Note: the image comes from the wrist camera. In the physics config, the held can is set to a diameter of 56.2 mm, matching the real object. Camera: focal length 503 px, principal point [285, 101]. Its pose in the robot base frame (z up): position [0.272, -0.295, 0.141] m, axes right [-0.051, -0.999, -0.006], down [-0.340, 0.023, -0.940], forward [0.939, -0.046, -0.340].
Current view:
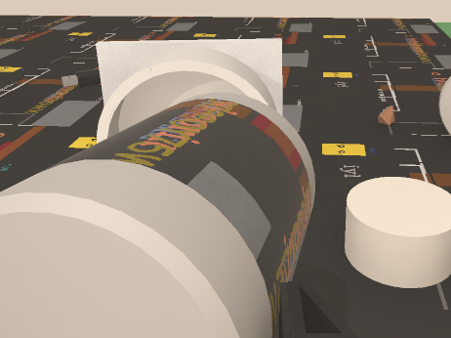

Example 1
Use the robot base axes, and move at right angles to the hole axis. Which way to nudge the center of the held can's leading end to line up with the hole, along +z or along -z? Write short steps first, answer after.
Move right ≈ -14.8 mm, along [0.00, -0.97, -0.25]
Move farther from the camera ≈ 11.6 mm, along [0.00, 0.25, -0.97]
z: -14.8 × -0.25 + 11.6 × -0.97 = -7.6 mm
=> -z
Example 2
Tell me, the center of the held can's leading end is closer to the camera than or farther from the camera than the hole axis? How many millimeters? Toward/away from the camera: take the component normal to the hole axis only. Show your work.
Leading end at [226, 179], hole at [189, 148]
Gap along the axis ≈ 40.3 mm
Pushed straight in, it lands at [232, 129]
Its miss has a component of 27.2 px closer to the camera
Scale that way ≈ 2.35 px/mm
Offset = 27.2 / 2.35 = 11.6 mm
=> 11.6 mm closer
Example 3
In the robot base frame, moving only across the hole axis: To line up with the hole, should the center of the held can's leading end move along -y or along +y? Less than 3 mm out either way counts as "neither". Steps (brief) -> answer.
Move right ≈ -14.8 mm, along [0.00, -0.97, -0.25]
Move farther from the camera ≈ 11.6 mm, along [0.00, 0.25, -0.97]
y: -14.8 × -0.97 + 11.6 × 0.25 = 17.3 mm
=> +y
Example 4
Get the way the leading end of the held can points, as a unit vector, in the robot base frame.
[0.96, -0.21, -0.16]
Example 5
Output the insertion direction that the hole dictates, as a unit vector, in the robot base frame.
[1.00, 0.00, 0.00]
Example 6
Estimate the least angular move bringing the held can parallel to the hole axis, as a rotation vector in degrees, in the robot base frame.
[0, -9, 12]
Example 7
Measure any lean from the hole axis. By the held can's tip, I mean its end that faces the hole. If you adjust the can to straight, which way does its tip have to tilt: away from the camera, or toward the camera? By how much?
Toward the camera, 6 degrees
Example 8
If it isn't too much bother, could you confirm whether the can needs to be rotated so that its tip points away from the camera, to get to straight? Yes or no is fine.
No
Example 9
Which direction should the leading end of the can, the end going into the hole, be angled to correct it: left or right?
left
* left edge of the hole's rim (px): [108, 132]
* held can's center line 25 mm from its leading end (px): [200, 211]
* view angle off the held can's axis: 25 deg
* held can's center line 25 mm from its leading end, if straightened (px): [221, 225]
